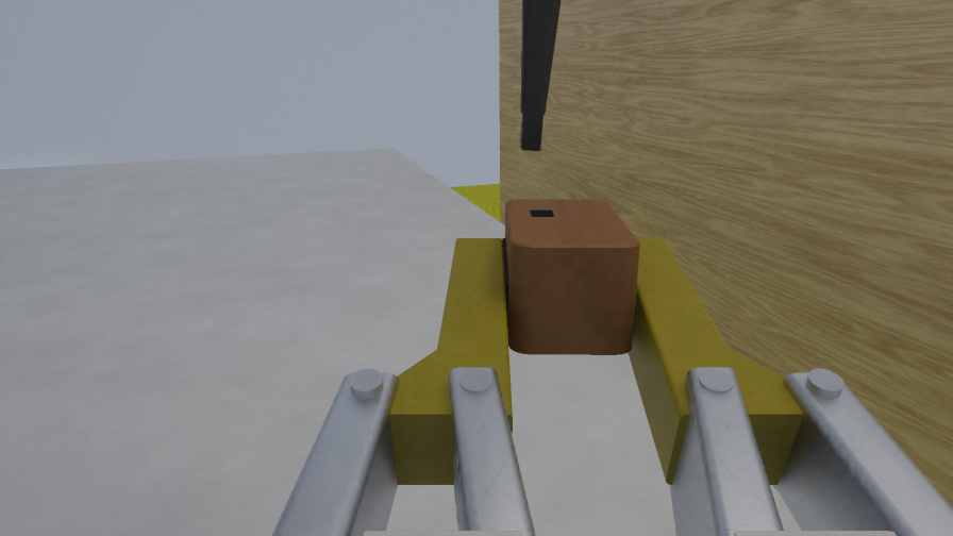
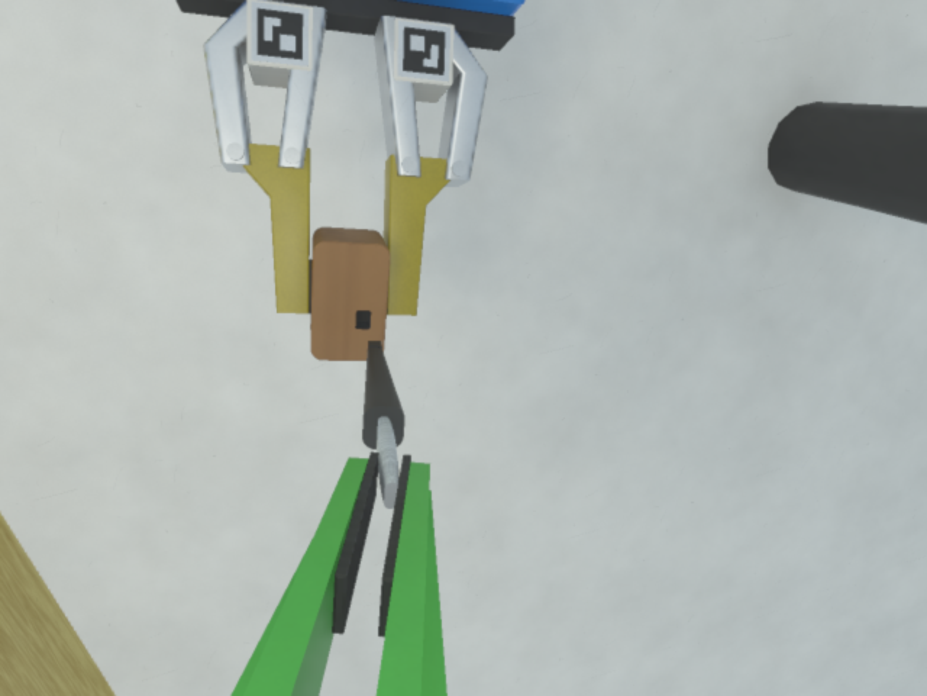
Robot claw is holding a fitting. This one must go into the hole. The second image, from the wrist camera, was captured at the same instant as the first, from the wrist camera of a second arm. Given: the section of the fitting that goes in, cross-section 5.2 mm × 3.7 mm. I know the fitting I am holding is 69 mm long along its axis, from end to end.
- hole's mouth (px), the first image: [541, 213]
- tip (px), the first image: [530, 148]
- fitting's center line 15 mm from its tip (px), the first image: [536, 68]
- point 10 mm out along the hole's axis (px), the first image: [543, 161]
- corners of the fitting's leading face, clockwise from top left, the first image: [519, 146], [538, 147], [540, 151], [521, 150]
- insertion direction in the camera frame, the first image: [0.00, 0.95, 0.30]
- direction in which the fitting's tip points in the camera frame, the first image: [-0.05, 0.95, 0.30]
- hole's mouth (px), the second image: [363, 320]
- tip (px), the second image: [374, 348]
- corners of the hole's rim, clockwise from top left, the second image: [356, 310], [371, 310], [370, 329], [355, 329]
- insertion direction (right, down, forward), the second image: [-0.22, -0.37, 0.90]
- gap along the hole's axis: 12 mm
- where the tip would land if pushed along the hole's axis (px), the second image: [370, 333]
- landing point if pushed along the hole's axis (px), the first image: [528, 208]

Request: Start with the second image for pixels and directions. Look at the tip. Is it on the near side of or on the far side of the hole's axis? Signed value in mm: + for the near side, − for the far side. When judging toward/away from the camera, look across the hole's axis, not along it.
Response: -5

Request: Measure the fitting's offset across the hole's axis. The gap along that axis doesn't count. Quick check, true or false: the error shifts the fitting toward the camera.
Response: False

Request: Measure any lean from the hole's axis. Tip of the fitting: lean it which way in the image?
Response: Left

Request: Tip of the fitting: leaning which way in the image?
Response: Right

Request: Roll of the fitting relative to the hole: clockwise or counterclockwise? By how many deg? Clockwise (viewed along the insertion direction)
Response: 0.6 deg counterclockwise

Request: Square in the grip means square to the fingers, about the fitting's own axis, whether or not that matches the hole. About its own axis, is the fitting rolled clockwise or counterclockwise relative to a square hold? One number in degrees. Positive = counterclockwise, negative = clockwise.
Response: -0.1

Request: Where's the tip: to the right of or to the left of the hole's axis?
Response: right

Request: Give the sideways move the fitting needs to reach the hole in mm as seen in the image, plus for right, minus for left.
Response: -1 mm
